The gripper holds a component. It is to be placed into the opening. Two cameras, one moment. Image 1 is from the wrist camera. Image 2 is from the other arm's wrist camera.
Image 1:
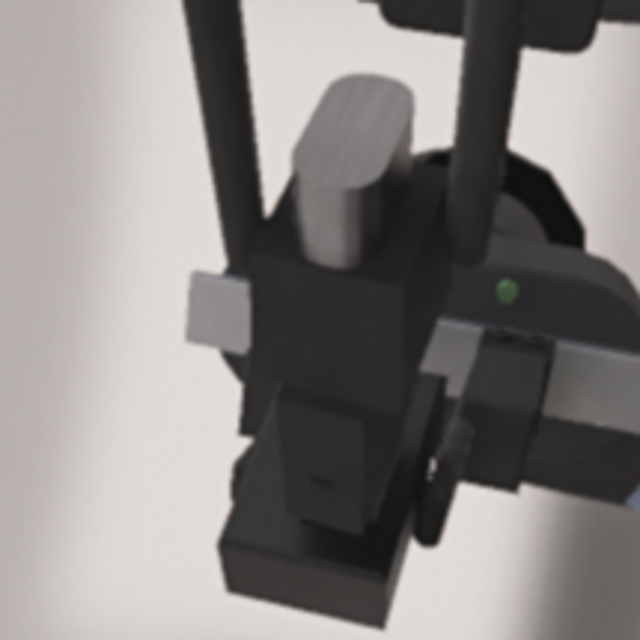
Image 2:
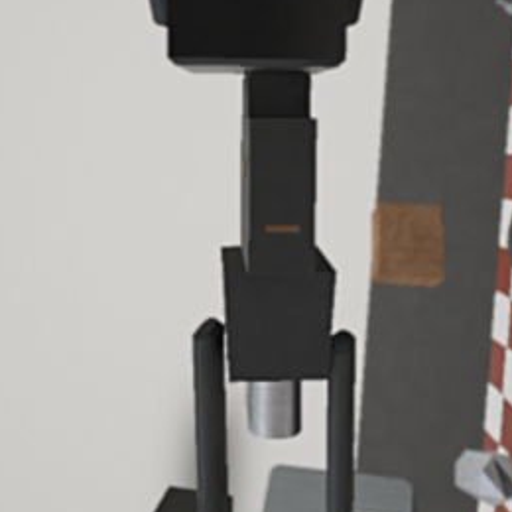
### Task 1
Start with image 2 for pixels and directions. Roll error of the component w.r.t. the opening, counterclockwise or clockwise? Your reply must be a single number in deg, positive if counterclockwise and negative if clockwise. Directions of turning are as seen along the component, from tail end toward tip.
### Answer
-3
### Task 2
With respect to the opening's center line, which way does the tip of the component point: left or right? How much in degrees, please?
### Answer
0 degrees
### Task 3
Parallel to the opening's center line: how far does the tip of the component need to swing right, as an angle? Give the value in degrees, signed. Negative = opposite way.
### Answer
0
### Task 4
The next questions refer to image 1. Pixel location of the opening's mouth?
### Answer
(353, 480)
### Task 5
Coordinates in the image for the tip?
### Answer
(353, 479)
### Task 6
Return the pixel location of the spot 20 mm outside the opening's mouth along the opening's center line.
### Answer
(353, 397)
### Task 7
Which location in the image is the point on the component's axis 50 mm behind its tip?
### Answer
(354, 231)
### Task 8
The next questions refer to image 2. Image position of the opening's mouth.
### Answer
(275, 72)
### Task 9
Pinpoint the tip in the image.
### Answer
(275, 73)
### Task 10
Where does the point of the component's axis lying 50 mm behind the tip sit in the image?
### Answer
(273, 343)
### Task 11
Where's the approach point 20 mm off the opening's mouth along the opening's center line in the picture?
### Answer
(274, 183)
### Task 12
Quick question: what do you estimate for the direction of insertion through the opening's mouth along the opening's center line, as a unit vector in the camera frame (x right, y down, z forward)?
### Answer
[0.01, -0.99, -0.11]
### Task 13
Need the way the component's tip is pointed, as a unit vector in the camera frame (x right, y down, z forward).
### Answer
[0.01, -0.99, -0.11]
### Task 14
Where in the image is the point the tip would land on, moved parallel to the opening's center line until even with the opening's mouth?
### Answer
(275, 72)
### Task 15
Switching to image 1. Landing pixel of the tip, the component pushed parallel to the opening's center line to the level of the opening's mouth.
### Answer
(353, 480)
